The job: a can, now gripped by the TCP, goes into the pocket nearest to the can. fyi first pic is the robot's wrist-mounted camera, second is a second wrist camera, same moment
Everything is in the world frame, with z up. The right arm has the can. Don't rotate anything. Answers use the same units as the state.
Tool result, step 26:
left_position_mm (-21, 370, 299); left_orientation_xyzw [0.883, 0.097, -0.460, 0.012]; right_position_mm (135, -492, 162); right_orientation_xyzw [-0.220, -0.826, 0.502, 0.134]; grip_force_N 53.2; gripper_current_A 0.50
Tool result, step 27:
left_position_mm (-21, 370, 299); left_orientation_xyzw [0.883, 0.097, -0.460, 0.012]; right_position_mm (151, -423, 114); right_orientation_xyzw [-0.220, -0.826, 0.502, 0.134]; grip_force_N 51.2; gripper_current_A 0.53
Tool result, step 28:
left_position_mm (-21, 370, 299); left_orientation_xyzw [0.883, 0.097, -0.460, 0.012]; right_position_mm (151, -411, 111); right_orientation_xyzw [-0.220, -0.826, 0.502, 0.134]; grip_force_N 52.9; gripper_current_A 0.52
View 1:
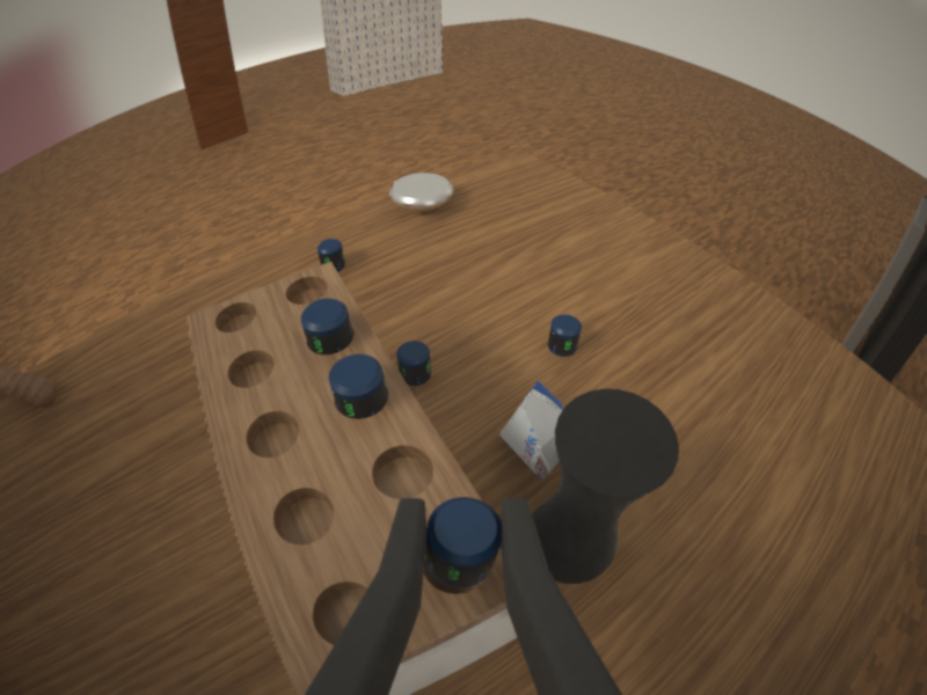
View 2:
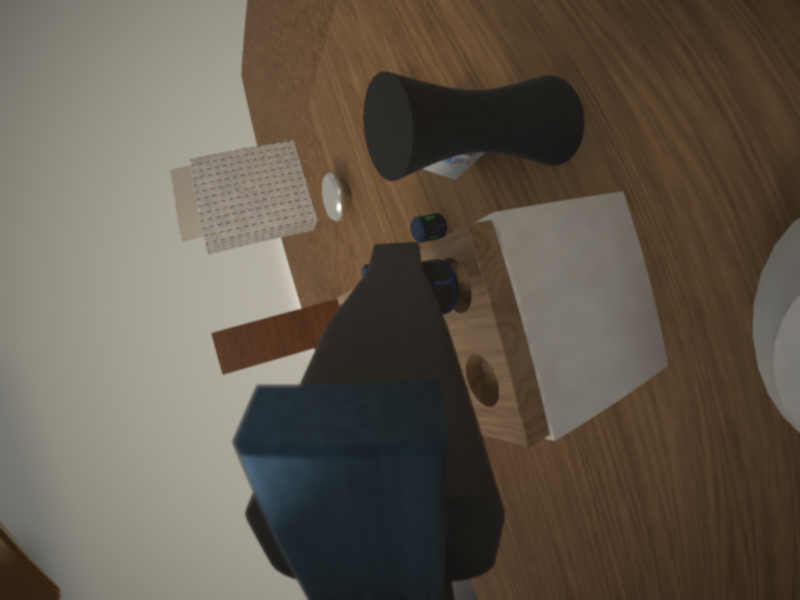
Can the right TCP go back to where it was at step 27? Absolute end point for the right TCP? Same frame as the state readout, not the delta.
(151, -423, 114)
